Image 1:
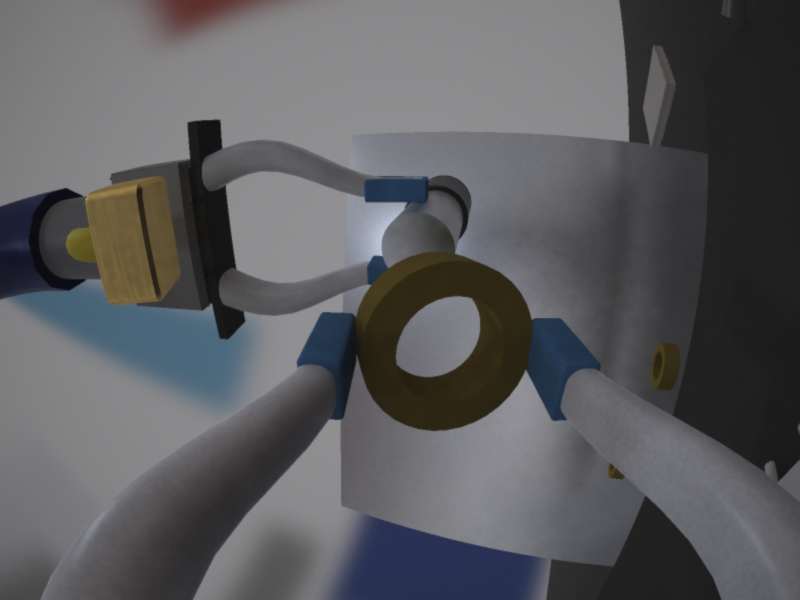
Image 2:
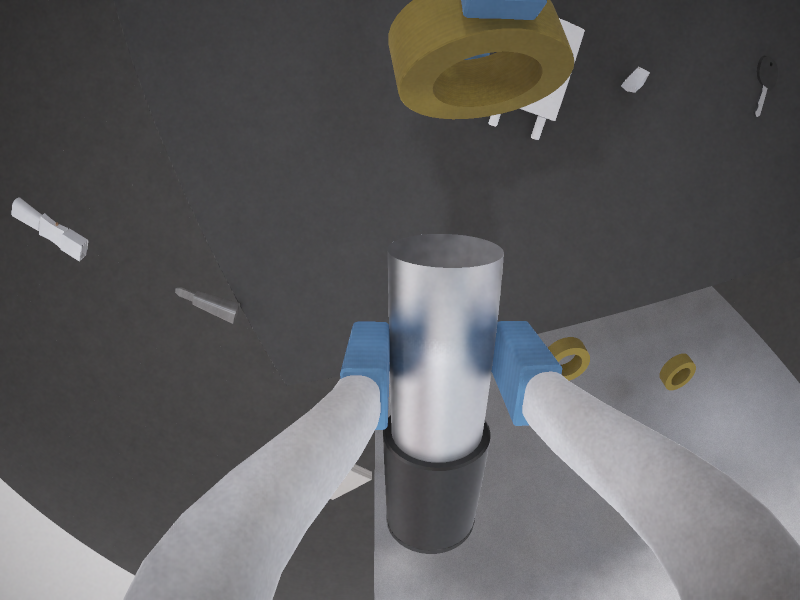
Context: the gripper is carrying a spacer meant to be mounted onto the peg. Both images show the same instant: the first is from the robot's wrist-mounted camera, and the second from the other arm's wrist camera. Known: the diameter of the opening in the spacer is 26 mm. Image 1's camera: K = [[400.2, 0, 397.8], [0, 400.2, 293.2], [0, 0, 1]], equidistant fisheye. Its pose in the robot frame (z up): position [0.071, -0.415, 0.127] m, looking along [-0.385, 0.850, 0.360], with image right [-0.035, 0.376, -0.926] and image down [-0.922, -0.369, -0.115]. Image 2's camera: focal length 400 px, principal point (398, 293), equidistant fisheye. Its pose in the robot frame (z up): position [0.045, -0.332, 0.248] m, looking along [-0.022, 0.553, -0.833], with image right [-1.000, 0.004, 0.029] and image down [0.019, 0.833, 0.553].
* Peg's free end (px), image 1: (417, 249)
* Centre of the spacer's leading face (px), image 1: (434, 331)
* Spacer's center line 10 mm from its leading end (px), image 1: (445, 344)
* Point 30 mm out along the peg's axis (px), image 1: (400, 280)
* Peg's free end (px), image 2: (445, 248)
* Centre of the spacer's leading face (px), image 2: (488, 82)
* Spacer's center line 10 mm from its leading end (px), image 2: (478, 47)
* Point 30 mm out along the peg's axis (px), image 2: (448, 108)
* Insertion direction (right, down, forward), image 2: [0.01, 0.92, 0.39]
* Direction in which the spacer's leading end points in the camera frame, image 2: [0.16, 0.99, -0.01]
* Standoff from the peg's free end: 3.73 cm
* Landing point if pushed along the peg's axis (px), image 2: (483, 236)
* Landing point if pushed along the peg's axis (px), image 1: (447, 280)
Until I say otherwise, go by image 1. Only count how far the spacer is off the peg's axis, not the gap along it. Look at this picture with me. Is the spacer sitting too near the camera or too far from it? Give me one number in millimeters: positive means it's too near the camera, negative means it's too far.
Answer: -6.6 mm
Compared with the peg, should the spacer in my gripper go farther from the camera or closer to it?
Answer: It should go closer to the camera.
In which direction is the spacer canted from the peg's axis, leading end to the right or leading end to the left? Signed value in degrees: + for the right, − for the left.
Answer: -19
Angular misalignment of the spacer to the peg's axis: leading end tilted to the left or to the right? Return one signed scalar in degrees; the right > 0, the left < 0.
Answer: -19
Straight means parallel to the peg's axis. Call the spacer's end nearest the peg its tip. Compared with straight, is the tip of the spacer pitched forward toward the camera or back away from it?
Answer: The tip is pitched back away from the camera.
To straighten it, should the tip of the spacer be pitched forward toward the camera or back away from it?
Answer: The tip should be pitched forward toward the camera.
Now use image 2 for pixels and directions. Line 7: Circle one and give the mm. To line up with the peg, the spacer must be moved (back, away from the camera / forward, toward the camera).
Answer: Forward, toward the camera, 12.1 mm
